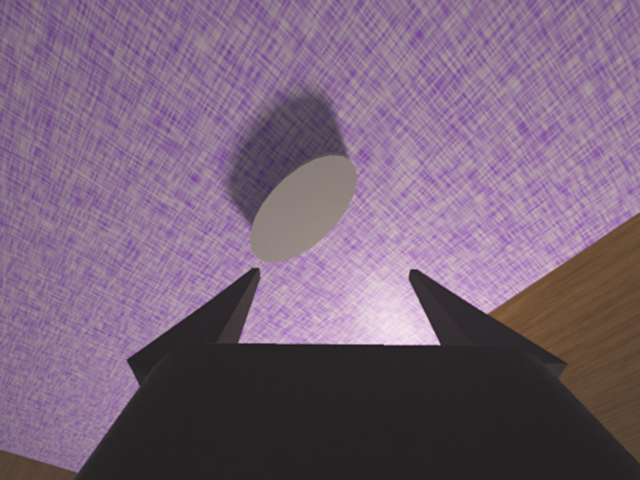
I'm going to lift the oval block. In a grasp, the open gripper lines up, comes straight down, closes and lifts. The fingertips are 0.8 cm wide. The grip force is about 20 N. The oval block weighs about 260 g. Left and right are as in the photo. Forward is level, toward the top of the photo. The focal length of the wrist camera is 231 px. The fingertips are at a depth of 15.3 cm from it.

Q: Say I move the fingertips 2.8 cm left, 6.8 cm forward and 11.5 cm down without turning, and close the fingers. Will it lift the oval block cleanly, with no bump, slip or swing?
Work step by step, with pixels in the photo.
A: Open fingertips: (252, 150) and (352, 151)
Their height above the table: 1.7 cm
Way in: clear.
The fingers overlap it by 2.0 cm from their tips.
They only catch its edge, so the first finger pushes it aside.
Answer: No

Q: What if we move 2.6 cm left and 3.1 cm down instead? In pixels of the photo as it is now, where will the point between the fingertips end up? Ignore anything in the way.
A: (299, 250)

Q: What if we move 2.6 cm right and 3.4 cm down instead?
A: (365, 249)

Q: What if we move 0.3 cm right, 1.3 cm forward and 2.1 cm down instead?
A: (337, 241)

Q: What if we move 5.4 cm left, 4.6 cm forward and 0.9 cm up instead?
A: (238, 210)

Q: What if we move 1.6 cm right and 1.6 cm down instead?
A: (355, 260)

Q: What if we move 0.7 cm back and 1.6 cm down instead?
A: (333, 268)

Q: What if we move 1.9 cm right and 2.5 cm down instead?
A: (358, 254)

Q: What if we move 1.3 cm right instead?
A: (353, 272)
